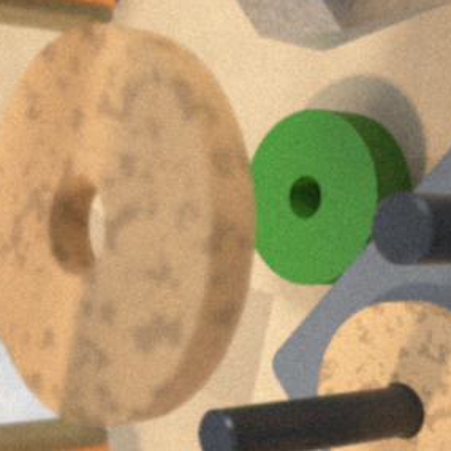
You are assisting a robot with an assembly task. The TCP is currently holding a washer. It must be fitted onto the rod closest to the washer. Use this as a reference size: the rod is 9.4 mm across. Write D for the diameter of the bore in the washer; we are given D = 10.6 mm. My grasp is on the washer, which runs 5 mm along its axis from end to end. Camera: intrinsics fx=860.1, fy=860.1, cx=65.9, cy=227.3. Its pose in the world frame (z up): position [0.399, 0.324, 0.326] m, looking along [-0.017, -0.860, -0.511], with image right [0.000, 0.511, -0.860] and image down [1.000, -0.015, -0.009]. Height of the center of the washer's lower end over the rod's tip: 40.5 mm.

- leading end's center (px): (117, 225)
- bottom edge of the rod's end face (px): (397, 260)
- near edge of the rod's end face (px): (425, 228)
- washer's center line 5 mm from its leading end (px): (78, 225)
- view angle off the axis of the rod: 38°
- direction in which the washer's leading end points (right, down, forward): [0.84, 0.01, 0.55]
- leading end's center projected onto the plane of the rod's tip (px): (373, 228)

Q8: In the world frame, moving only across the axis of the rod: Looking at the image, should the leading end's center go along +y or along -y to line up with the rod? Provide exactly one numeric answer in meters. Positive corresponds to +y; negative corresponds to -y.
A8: +0.0038

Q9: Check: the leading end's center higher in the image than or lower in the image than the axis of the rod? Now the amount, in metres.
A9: lower, 0.0001 m

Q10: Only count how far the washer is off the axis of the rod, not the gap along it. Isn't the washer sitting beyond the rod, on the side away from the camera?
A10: Yes

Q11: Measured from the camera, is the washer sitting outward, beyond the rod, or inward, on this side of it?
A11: Outward

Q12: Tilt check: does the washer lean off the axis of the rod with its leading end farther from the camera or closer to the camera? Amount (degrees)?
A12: farther, 3°

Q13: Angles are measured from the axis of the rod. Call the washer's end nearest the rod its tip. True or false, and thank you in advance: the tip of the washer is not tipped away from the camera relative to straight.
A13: False

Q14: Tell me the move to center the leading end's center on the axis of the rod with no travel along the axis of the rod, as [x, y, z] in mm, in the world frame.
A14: [0.0, 3.8, 0.0]

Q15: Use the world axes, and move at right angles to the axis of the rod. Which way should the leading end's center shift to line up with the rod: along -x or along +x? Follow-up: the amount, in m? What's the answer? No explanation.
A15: 0.0000 m

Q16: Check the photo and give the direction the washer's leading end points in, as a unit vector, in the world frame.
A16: [0.00, -0.04, -1.00]

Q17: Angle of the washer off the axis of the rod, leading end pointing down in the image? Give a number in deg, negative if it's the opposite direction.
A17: 0

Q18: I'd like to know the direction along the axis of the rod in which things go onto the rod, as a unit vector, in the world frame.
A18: [0.00, 0.00, -1.00]
